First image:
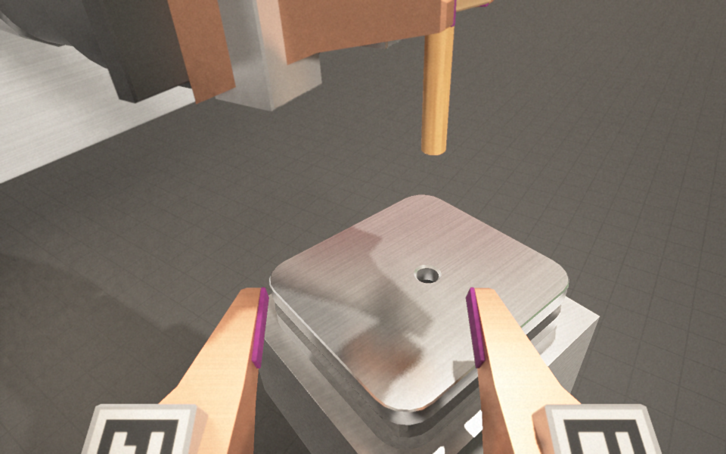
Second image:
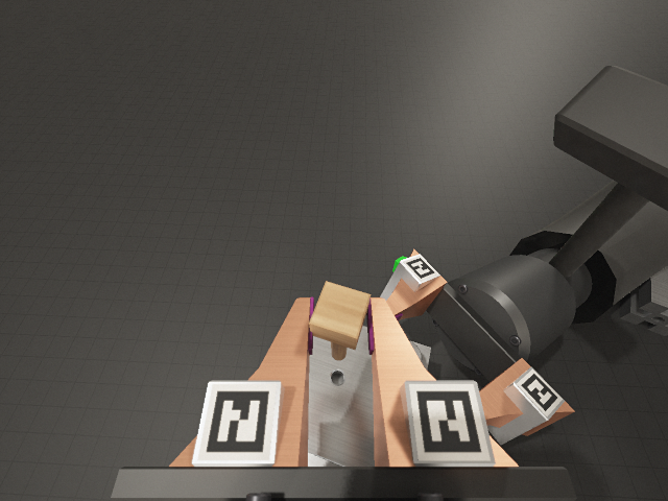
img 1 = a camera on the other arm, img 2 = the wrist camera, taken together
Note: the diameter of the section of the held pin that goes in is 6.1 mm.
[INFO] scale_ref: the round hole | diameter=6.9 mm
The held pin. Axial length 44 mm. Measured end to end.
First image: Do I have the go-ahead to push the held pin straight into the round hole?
Yes. It's lined up and straight, so guide it straight in.
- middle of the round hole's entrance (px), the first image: (427, 273)
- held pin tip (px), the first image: (433, 150)
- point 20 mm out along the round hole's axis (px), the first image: (430, 220)
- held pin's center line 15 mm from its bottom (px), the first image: (436, 91)
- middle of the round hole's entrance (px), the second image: (337, 377)
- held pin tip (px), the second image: (338, 353)
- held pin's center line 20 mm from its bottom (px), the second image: (339, 336)
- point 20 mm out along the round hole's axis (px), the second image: (338, 367)
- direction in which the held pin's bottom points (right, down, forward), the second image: [0.00, 0.56, 0.83]
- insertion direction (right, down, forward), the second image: [0.00, 0.56, 0.83]
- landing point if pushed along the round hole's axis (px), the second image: (337, 377)
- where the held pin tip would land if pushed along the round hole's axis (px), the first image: (427, 273)
